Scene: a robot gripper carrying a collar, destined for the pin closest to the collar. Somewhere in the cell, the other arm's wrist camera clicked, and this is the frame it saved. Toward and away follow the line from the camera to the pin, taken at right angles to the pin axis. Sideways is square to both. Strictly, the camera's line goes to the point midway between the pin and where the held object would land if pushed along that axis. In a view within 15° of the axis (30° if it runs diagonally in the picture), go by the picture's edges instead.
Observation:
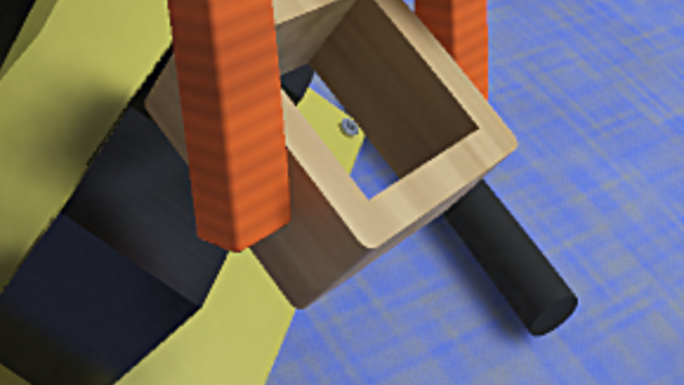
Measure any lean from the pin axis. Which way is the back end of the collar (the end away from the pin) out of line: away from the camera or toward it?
Toward it
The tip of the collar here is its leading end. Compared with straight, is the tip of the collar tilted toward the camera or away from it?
The tip is tilted 4° away from the camera.
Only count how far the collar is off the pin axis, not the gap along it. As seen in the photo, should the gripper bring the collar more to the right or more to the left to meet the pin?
It should bring it more to the left.
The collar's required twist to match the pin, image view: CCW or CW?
CCW
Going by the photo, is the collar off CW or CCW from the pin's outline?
It's off 27° CW.
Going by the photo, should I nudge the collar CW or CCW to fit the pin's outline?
Nudge it 27° CCW.
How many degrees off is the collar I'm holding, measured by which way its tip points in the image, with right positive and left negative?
3°
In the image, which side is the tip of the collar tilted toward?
Right
